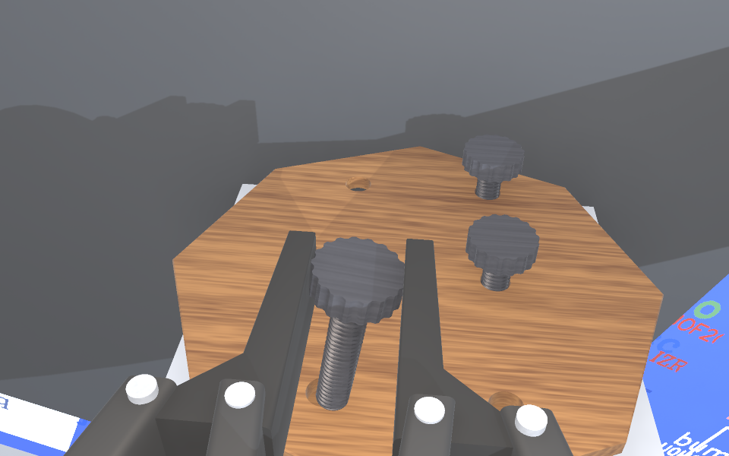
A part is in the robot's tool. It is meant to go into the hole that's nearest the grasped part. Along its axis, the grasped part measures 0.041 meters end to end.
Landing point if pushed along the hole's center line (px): (332, 401)
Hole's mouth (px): (323, 391)
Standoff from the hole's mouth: 1.5 mm
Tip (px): (332, 397)
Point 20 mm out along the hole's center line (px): (321, 334)
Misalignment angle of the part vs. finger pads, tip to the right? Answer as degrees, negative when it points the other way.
-8.3
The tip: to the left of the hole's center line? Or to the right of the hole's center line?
Right
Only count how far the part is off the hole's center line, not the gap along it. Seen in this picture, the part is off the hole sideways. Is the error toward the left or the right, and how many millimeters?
Toward the right, 2.0 mm
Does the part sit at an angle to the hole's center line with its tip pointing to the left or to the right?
Left
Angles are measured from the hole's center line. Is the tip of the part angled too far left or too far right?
Too far left
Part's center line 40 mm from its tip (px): (358, 272)
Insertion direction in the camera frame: [-0.02, 0.78, 0.63]
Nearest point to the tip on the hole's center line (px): (323, 387)
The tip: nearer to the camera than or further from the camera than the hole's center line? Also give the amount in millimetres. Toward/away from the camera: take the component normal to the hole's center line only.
Nearer, 3.0 mm
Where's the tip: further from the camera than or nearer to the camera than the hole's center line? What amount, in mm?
Nearer, 3.0 mm
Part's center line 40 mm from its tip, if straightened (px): (329, 270)
